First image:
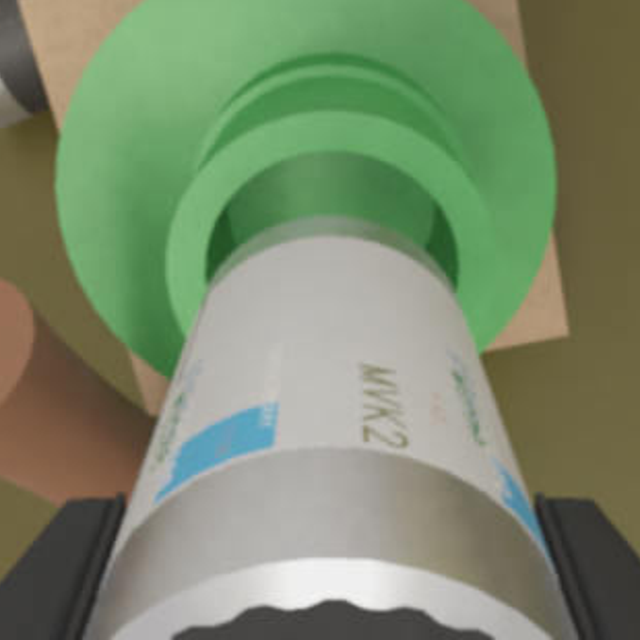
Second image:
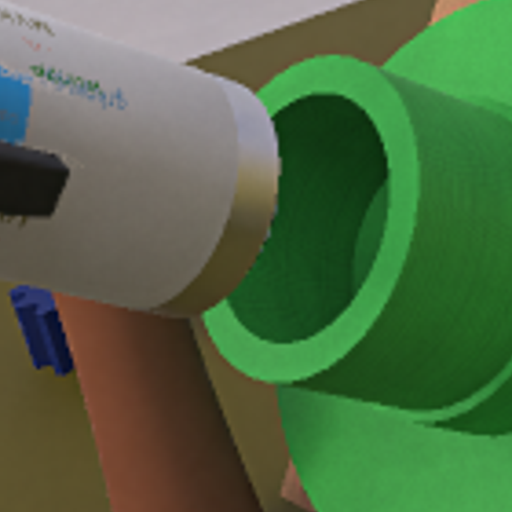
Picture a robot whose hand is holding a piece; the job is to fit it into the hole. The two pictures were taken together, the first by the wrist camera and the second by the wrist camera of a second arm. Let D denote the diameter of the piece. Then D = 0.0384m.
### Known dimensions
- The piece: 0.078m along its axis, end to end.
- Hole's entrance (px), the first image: [331, 272]
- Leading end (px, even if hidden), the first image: [329, 335]
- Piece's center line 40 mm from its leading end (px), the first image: [330, 538]
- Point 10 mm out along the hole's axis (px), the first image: [332, 299]
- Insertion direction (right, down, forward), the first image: [0.00, -0.26, 0.97]
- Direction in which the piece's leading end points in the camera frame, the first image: [0.00, -0.26, 0.97]
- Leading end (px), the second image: [208, 201]
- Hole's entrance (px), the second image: [300, 217]
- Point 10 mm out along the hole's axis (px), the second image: [253, 203]
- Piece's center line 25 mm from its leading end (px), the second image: [75, 163]
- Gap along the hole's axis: 18.0 mm
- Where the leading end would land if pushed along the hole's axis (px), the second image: [294, 225]
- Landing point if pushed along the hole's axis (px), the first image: [329, 282]
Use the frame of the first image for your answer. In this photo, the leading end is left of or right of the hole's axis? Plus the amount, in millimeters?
Left, 0.3 mm
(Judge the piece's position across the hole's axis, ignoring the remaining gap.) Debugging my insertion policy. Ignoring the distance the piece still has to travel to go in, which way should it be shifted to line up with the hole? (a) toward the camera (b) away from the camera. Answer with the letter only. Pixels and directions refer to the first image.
a
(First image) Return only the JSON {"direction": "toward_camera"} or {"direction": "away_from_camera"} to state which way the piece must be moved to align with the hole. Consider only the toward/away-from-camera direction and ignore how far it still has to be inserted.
{"direction": "toward_camera"}
